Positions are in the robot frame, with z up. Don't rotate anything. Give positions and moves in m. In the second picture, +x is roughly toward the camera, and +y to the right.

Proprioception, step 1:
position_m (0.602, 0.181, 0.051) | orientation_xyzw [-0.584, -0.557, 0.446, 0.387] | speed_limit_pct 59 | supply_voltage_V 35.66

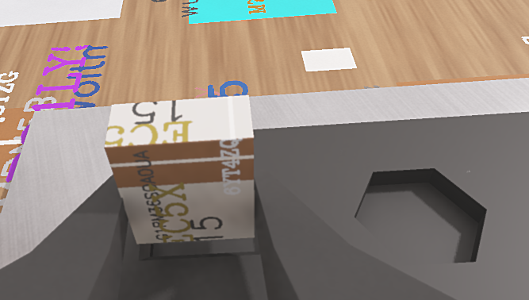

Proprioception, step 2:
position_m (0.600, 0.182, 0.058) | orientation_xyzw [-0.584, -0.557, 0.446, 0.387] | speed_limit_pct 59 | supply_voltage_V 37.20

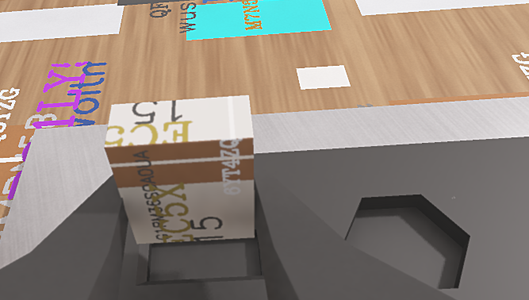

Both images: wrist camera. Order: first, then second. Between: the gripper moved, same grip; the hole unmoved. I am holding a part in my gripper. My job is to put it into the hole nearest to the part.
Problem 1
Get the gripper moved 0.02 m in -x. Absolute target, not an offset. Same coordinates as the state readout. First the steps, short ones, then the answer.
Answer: Now at (0.600, 0.182, 0.058)
Move by (-0.020, 0.000, 0.000)
x: 0.600 - 0.020 = 0.580
y: 0.182 + 0.000 = 0.182
z: 0.058 + 0.000 = 0.058
Answer: (0.580, 0.182, 0.058)

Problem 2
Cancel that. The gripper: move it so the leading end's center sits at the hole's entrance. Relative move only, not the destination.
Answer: (0.000, 0.001, -0.011)

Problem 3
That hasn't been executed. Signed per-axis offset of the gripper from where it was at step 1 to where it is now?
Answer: (-0.002, 0.001, 0.007)
